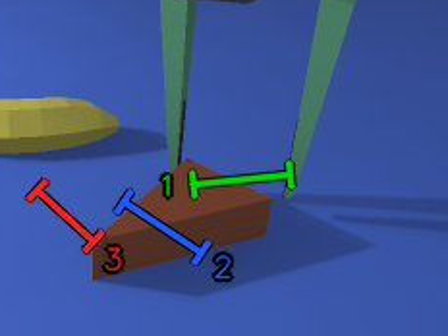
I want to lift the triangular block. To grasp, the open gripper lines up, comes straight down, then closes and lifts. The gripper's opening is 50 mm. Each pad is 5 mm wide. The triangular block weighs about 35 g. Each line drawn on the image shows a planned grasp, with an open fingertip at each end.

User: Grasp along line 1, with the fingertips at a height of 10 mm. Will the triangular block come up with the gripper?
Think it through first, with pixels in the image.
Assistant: Open fingertips: (193, 184) and (290, 174)
Way in: a finger hits the triangular block at (192, 165).
Answer: No
